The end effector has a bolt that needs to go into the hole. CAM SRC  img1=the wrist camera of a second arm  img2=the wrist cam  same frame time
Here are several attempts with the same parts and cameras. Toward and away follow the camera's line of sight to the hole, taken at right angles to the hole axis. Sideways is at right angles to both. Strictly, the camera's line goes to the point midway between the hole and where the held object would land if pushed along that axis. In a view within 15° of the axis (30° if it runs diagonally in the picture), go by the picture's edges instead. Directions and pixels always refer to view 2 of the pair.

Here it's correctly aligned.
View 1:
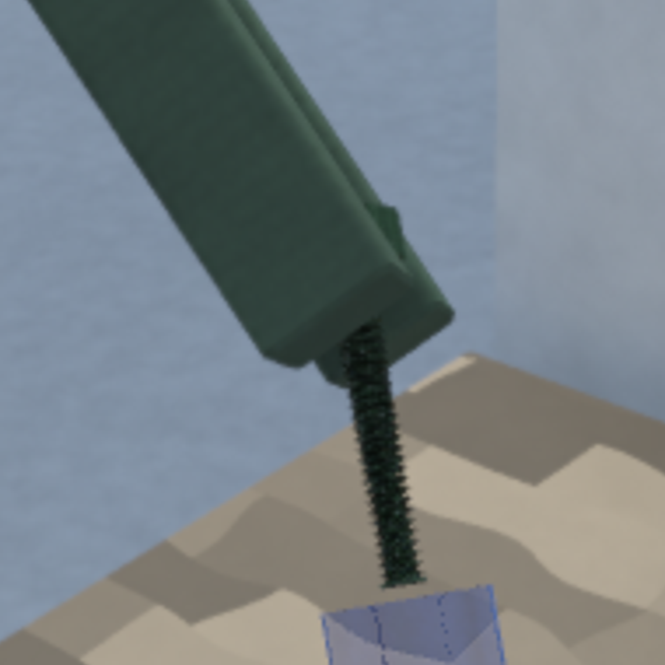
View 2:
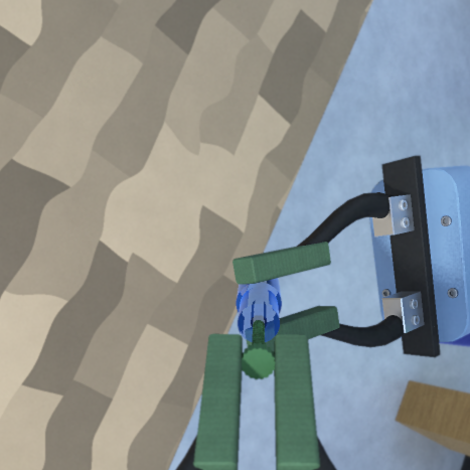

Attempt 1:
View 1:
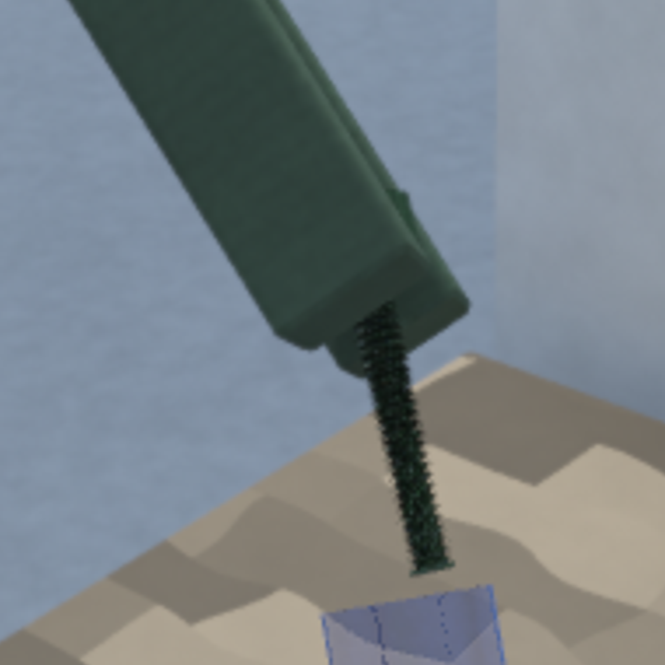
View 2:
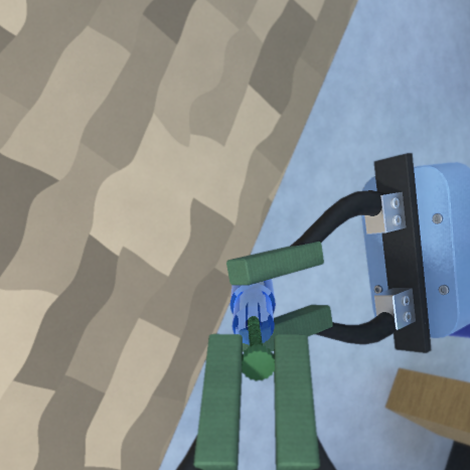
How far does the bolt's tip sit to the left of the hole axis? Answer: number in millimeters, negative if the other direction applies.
0
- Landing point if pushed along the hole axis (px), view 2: (253, 319)
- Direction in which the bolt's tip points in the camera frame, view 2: [-0.06, -0.41, 0.91]
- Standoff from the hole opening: 2 mm

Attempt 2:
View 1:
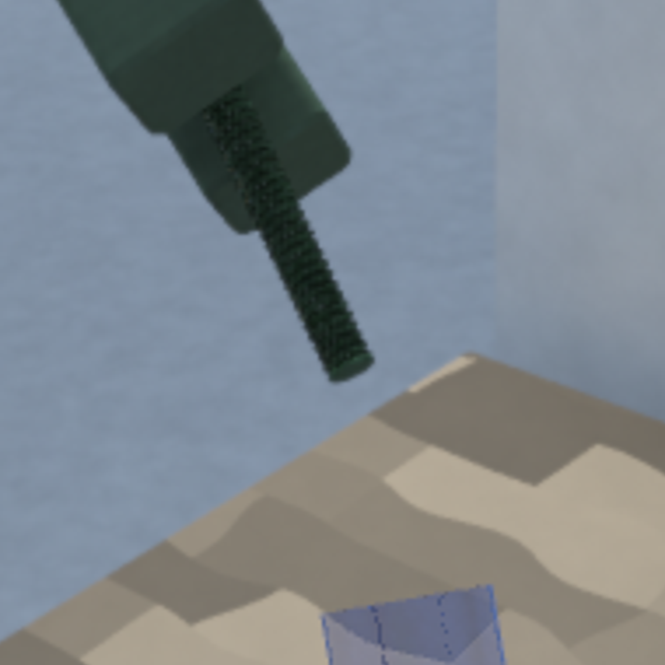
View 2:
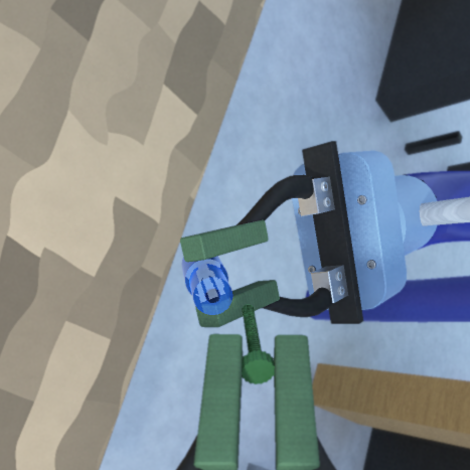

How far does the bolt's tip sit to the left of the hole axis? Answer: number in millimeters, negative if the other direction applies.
-9
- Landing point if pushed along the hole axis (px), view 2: (238, 292)
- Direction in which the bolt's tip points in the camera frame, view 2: [-0.12, -0.61, 0.79]
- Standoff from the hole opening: 18 mm

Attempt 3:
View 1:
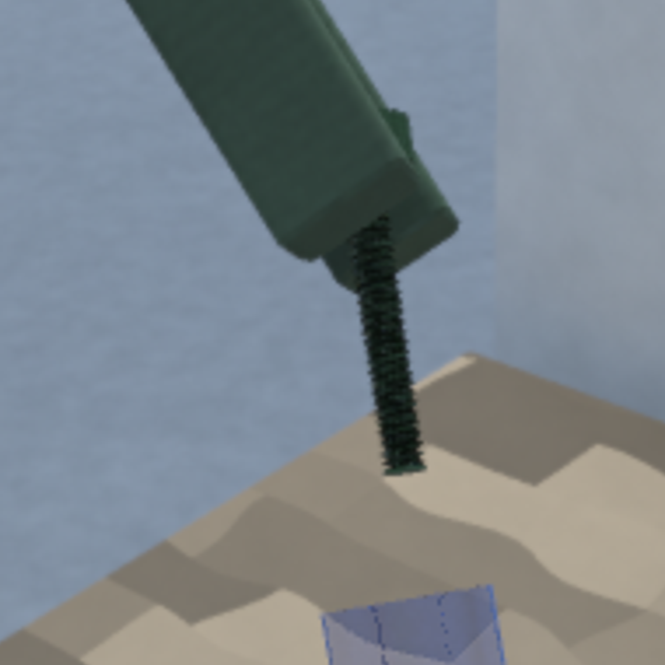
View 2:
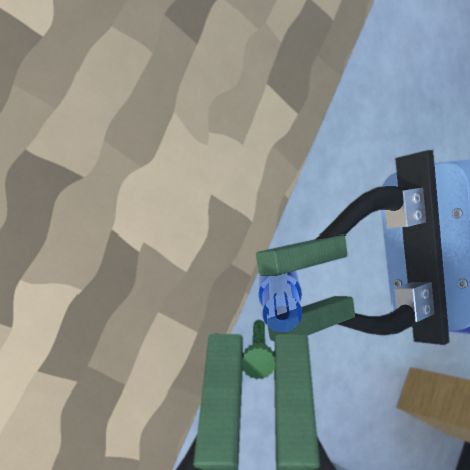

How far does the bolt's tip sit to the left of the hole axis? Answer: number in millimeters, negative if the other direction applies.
8
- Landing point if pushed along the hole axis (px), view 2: (258, 313)
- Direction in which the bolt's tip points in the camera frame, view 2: [0.00, -0.35, 0.94]
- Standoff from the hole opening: 11 mm

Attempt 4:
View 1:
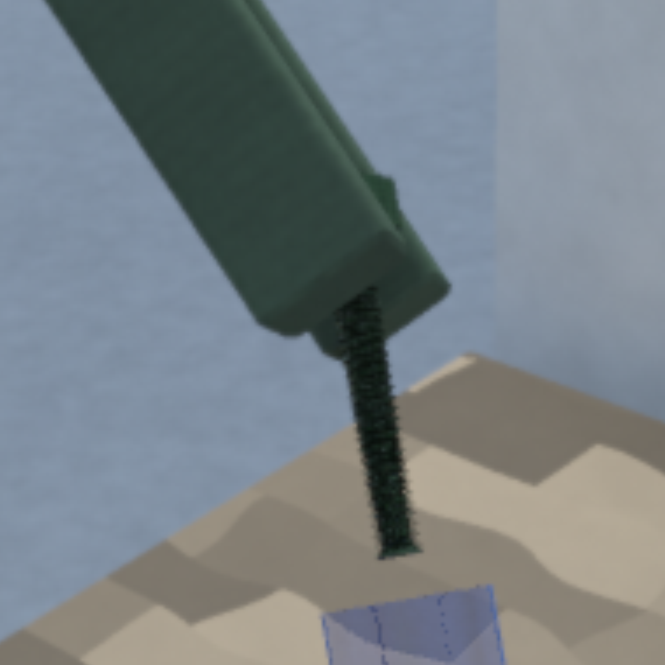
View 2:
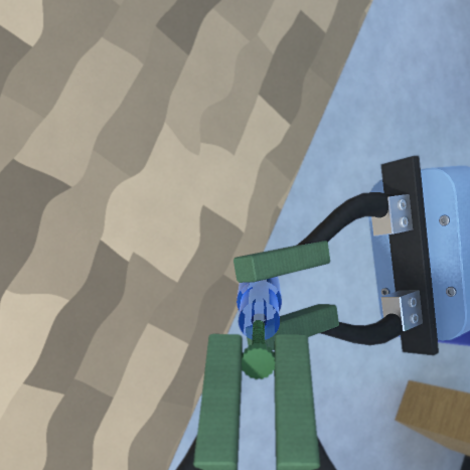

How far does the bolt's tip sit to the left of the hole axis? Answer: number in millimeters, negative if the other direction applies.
0
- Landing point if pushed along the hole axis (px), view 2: (258, 321)
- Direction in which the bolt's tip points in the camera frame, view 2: [0.00, -0.34, 0.94]
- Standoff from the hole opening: 4 mm
